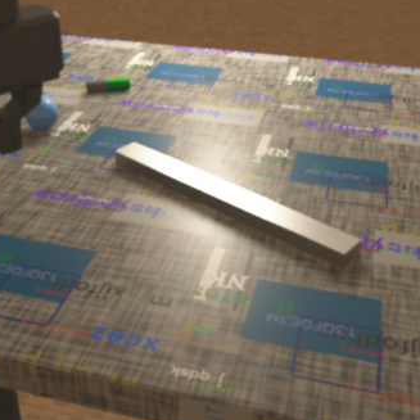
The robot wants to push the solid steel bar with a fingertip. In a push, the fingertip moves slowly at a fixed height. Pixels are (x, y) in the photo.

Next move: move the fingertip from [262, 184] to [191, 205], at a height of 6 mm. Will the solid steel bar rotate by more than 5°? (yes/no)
no
